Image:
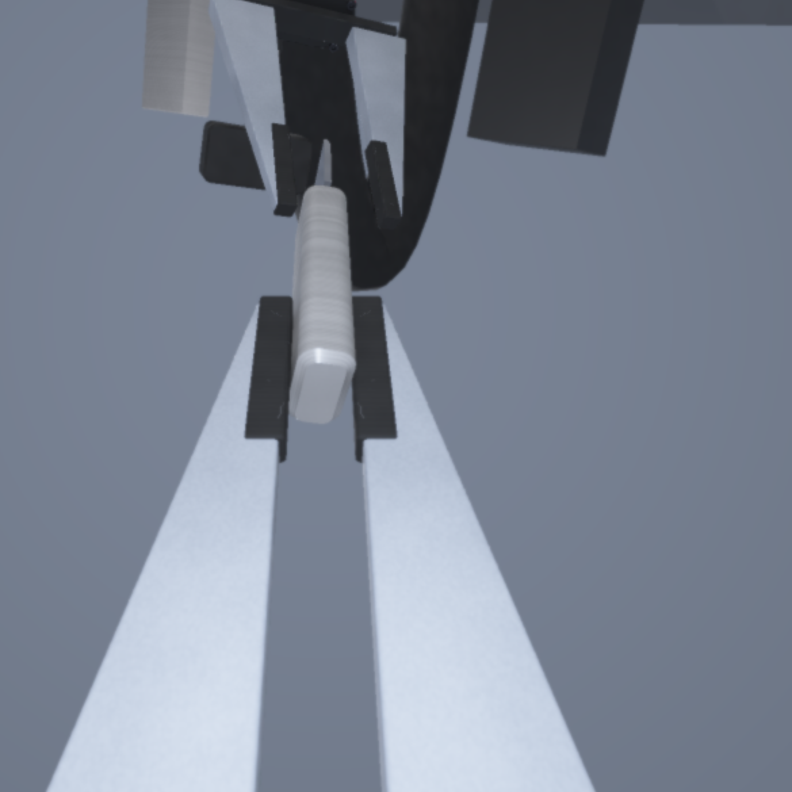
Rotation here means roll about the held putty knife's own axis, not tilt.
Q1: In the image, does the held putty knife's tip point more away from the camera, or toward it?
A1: away
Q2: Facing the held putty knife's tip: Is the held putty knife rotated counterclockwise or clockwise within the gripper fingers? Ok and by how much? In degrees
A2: counterclockwise, 11°
